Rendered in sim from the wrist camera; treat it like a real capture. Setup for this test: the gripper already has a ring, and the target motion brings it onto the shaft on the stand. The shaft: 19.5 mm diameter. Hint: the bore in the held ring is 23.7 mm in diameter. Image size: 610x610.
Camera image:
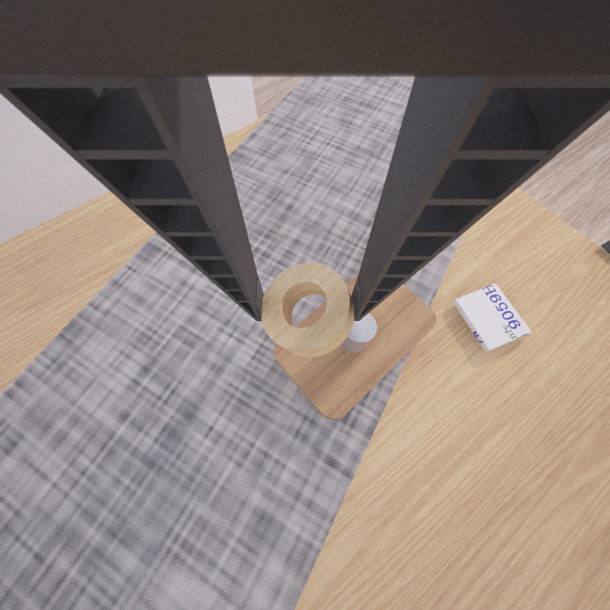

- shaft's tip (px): [359, 325]
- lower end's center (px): [312, 314]
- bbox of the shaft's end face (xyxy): [342, 310, 376, 342]
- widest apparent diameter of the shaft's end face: 35 px
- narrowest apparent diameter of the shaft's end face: 31 px
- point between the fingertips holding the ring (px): [307, 308]
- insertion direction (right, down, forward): [0.00, 0.40, 0.92]
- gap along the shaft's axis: 14.4 mm
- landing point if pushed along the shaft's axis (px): [311, 324]
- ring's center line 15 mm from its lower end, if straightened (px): [313, 303]
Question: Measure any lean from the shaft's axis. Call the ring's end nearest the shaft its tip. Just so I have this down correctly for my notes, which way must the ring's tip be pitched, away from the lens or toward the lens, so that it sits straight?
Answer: Toward
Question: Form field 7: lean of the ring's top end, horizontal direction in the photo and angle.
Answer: Left, 17°
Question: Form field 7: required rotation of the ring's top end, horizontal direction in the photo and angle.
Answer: Right, 17°
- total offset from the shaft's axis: 27.4 mm
